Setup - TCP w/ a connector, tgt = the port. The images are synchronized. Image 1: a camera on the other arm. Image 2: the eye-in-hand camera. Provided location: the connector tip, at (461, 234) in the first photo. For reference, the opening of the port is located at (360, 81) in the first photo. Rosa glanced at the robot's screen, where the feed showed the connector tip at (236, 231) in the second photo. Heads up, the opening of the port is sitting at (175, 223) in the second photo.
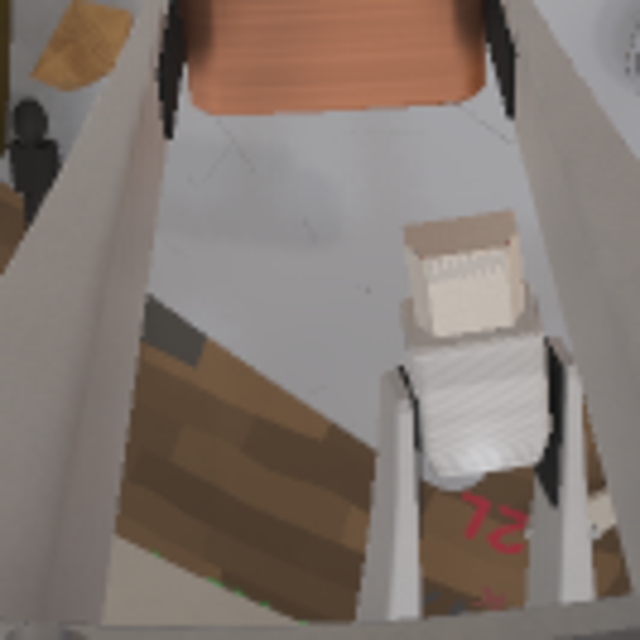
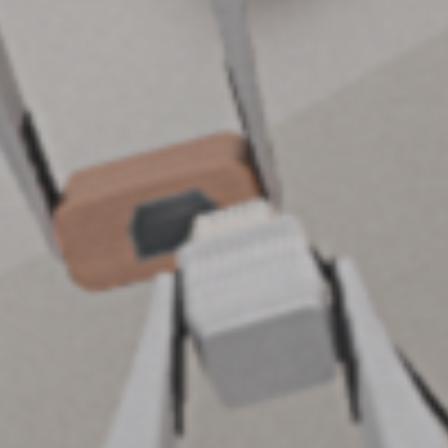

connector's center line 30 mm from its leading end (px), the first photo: (479, 397)
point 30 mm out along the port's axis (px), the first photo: (370, 270)
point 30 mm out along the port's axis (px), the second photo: (170, 303)
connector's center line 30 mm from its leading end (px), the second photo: (261, 322)
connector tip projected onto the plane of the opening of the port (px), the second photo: (234, 180)
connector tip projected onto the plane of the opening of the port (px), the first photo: (459, 93)

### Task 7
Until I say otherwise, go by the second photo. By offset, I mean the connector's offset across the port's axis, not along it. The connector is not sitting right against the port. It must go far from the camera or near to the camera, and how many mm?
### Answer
Far from the camera, by 8 mm.

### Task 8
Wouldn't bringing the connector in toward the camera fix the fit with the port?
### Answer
No

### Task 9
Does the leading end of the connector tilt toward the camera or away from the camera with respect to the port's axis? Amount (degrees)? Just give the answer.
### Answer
away, 0.2 deg
